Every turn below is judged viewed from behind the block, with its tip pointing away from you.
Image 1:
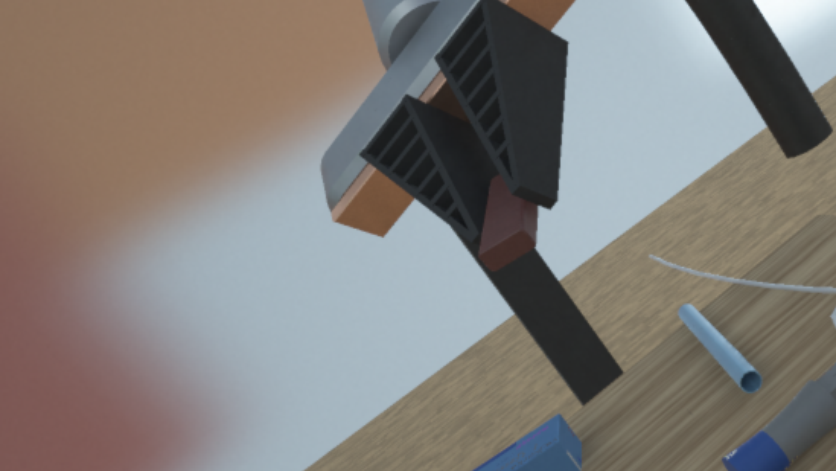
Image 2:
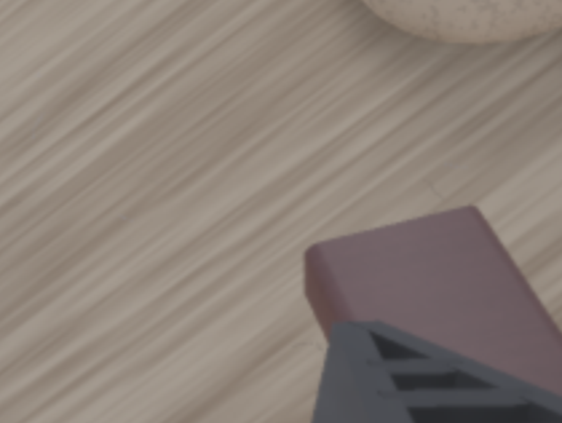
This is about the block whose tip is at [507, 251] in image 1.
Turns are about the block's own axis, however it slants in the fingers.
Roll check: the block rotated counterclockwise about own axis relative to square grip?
yes
